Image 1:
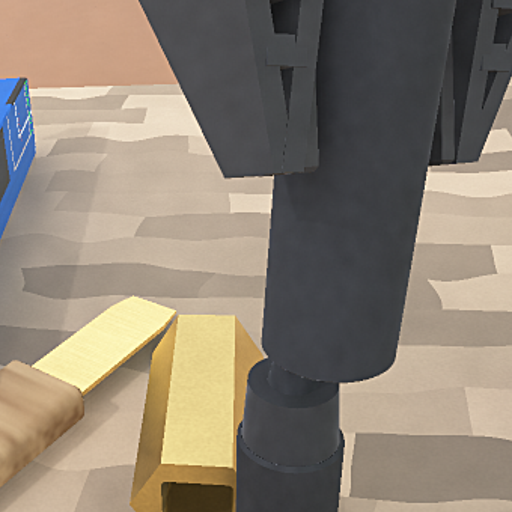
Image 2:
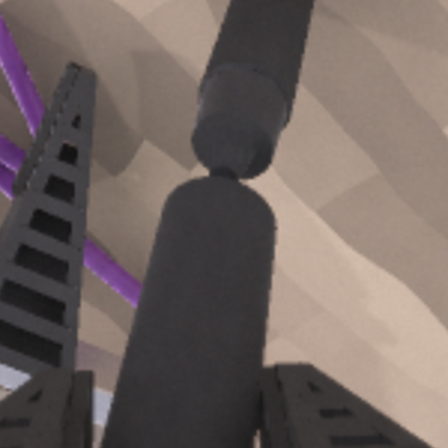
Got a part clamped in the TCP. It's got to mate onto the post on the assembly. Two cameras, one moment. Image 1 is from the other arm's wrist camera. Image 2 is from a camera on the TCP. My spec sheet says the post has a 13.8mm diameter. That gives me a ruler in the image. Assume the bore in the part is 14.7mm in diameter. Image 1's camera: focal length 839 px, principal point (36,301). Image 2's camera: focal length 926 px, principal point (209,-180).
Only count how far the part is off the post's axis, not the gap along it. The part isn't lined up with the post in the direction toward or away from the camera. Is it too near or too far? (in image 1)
Too near
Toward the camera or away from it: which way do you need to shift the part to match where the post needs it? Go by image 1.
Away
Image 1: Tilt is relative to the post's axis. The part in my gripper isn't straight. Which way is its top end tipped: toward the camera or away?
Away from the camera.
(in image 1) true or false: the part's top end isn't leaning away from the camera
false
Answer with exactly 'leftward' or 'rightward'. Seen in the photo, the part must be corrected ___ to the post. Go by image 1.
leftward
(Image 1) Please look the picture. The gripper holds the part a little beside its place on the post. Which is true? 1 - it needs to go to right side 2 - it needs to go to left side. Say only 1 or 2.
2
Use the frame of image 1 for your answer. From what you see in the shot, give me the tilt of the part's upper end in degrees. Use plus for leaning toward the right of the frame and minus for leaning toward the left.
2.0°
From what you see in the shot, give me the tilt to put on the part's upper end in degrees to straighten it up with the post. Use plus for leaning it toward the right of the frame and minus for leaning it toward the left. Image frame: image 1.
-2.0°
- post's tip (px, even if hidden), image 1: (295,341)
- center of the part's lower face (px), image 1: (327,347)
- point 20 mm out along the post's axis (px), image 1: (302,209)
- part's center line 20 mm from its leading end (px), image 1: (344,204)
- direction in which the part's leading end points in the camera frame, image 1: [0.07, 0.87, 0.49]
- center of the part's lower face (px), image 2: (219,222)
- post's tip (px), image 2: (223,177)
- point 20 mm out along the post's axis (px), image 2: (191,291)
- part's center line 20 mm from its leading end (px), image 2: (197,343)
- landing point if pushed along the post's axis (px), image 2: (222,210)
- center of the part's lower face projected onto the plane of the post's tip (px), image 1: (325,362)
